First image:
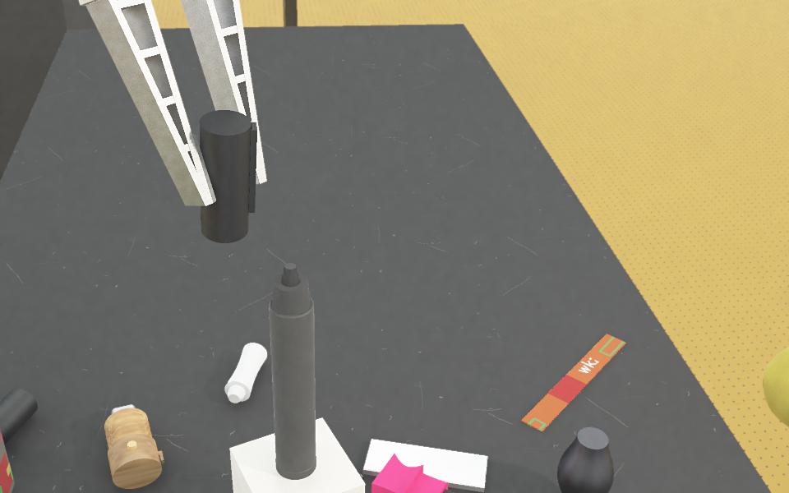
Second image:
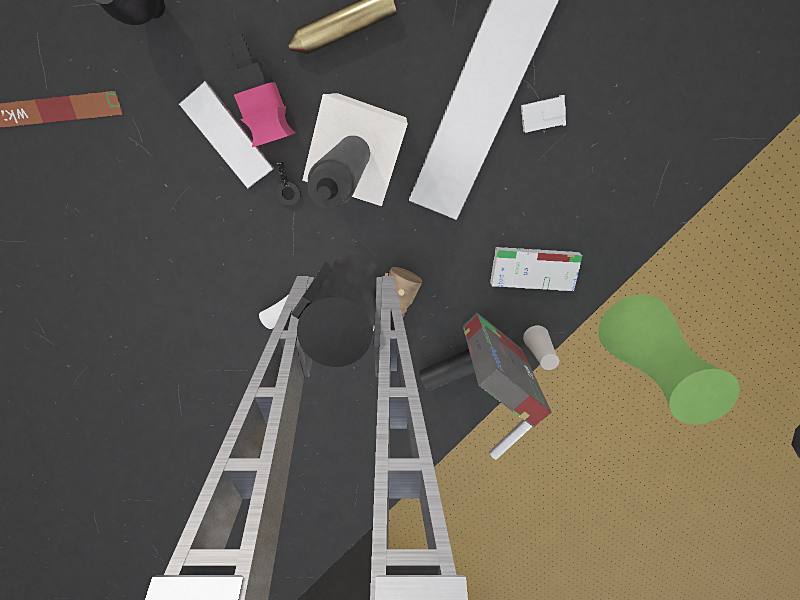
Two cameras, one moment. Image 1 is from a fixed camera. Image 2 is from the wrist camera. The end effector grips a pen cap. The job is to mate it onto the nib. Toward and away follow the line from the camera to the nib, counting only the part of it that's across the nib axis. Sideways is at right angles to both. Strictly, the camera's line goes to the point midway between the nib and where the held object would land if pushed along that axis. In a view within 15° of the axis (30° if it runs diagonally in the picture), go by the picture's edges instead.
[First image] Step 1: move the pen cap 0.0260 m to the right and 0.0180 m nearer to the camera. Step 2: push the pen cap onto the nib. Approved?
Not yet. Tilt the pen cap's rear end 4 degrees to the left and 5 degrees further from the camera, pivoting on its leading end. Then make that move, and slide it straight on.
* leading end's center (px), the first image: (224, 229)
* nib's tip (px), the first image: (290, 266)
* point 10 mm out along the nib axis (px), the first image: (289, 245)
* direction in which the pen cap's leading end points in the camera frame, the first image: [-0.12, 0.79, 0.60]
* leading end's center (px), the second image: (353, 280)
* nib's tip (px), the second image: (324, 192)
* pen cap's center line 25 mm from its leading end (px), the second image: (345, 301)
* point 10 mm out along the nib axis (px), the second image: (319, 198)
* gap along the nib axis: 0.0081 m
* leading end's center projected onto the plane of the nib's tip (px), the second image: (355, 272)
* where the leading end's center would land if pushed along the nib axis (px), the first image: (225, 245)
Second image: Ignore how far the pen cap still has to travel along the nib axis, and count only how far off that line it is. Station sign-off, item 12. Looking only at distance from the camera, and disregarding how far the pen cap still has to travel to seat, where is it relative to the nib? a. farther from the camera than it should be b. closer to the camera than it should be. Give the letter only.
a
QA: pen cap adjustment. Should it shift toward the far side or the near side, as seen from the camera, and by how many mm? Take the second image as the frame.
Near side, 23.2 mm
